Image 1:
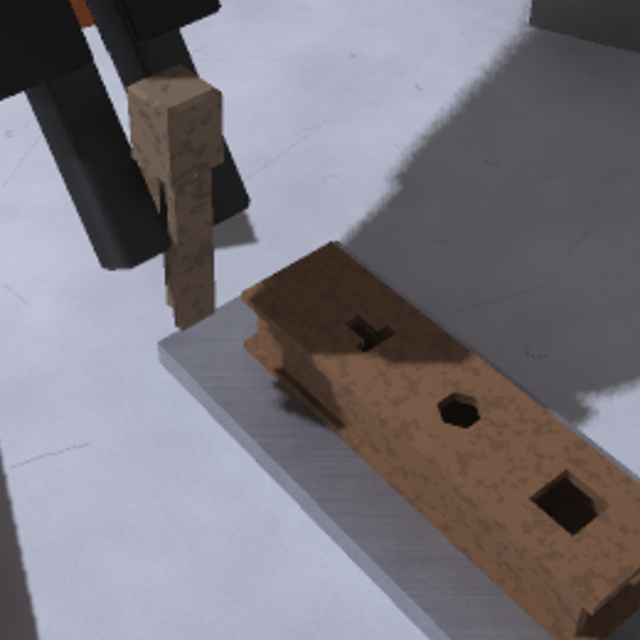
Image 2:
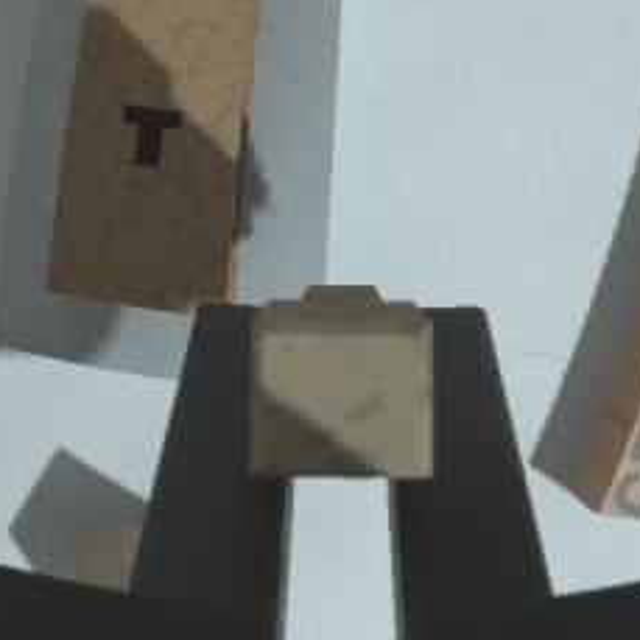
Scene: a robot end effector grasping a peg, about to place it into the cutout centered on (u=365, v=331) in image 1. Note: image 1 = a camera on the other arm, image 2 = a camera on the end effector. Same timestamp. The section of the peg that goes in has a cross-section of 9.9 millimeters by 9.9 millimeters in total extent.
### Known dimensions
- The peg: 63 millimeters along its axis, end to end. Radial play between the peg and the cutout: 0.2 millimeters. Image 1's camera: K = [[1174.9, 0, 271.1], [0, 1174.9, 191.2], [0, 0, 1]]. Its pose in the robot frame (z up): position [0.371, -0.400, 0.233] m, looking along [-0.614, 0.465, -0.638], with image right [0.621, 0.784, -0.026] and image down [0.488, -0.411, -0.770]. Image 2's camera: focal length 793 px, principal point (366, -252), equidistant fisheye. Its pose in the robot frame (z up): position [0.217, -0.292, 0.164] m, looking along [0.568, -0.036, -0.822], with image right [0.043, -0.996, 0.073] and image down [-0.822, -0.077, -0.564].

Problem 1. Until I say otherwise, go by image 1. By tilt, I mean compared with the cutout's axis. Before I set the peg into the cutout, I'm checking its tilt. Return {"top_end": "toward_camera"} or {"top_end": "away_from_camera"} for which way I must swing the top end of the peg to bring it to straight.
{"top_end": "toward_camera"}
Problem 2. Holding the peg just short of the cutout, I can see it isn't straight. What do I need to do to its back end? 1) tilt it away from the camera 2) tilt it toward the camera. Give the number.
2
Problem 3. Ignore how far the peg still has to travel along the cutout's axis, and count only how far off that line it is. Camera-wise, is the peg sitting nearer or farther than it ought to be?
farther
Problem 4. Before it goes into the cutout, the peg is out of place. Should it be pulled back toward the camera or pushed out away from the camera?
Pulled back
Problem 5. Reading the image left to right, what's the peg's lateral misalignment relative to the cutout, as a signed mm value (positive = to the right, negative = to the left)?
-42 mm
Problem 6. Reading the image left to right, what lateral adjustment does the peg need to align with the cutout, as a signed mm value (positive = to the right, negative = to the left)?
+42 mm
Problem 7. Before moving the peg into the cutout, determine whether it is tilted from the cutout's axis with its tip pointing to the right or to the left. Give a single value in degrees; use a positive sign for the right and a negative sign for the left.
-2
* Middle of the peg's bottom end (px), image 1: (186, 312)
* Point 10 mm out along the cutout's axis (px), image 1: (366, 301)
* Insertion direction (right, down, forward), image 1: [0.03, 0.77, 0.64]
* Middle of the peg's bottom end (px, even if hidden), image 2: (341, 315)
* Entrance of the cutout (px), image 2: (149, 136)
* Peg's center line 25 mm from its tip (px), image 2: (341, 337)
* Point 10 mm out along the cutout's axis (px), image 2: (137, 129)
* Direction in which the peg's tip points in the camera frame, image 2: [-0.03, 0.56, 0.83]
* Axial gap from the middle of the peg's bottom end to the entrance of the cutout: 7 mm
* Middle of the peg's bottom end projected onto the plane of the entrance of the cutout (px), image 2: (339, 310)
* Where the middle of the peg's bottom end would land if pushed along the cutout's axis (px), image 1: (188, 333)
